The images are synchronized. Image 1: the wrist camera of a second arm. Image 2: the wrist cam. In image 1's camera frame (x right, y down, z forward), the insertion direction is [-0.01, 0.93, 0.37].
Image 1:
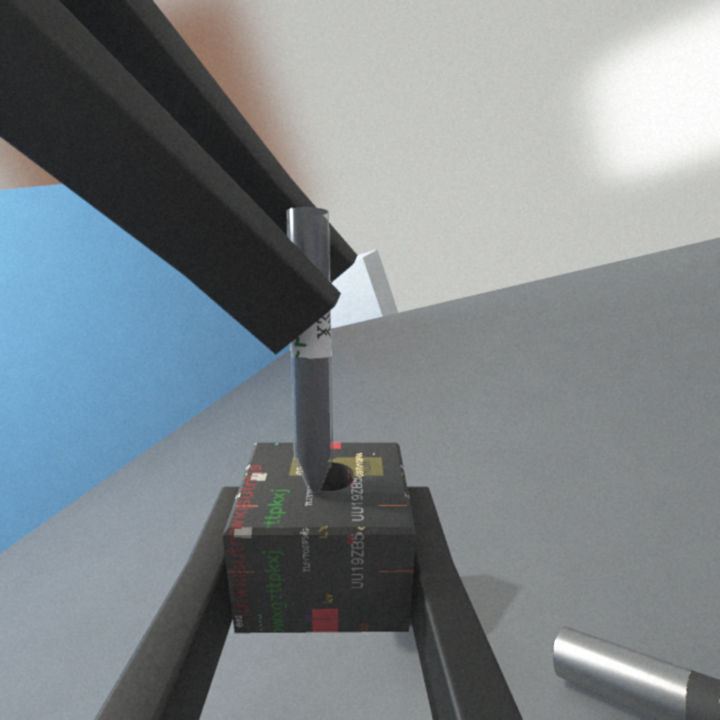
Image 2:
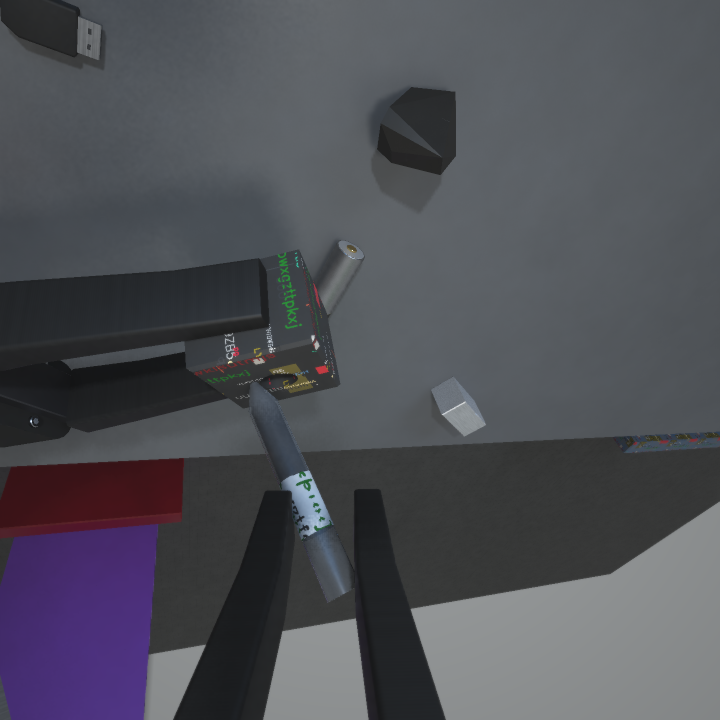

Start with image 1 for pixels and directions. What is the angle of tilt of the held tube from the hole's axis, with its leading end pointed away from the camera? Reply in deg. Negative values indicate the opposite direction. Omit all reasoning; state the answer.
-16
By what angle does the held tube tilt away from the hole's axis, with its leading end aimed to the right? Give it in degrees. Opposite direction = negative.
0
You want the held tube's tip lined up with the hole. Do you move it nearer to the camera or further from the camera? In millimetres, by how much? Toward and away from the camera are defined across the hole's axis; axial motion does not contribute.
further, 7.8 mm
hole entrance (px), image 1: (330, 475)
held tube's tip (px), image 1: (314, 492)
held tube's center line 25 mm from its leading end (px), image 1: (312, 401)
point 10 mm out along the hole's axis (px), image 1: (330, 446)
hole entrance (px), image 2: (278, 380)
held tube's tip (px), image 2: (253, 383)
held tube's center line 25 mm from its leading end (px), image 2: (280, 445)
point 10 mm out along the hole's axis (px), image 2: (282, 407)
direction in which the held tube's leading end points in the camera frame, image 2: [-0.45, -0.80, 0.39]
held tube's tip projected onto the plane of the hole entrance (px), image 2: (253, 382)
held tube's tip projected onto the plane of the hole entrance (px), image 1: (314, 493)
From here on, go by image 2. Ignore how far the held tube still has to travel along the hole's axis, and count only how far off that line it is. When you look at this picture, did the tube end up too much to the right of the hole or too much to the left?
left
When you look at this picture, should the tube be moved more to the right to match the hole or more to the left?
right
